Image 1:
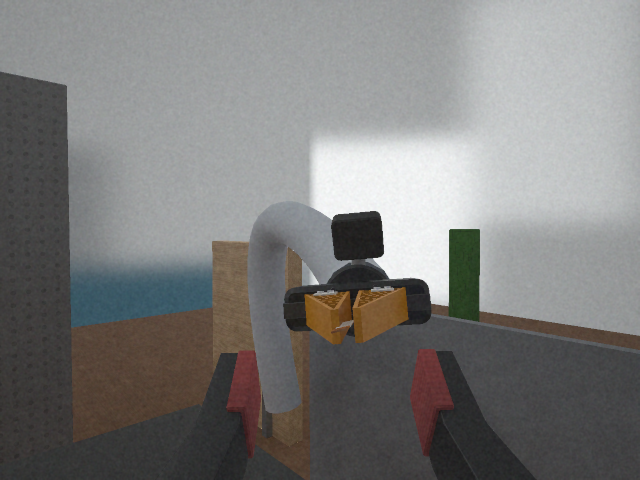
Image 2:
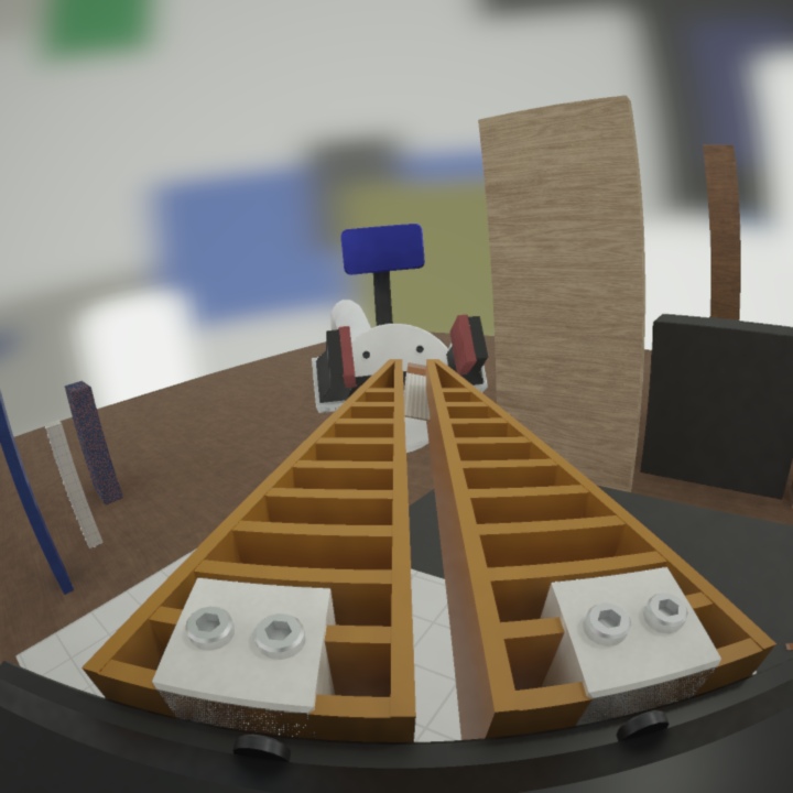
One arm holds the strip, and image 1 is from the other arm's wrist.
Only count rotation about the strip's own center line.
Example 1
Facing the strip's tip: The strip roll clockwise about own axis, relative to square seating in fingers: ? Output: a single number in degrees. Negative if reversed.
-10
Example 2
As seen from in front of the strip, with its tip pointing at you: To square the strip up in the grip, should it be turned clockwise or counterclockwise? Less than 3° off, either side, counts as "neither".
Clockwise
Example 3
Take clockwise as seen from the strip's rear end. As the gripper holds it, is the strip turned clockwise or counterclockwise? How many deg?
Clockwise, 10°
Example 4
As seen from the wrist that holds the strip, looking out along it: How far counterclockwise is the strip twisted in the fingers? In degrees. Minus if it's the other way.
-10
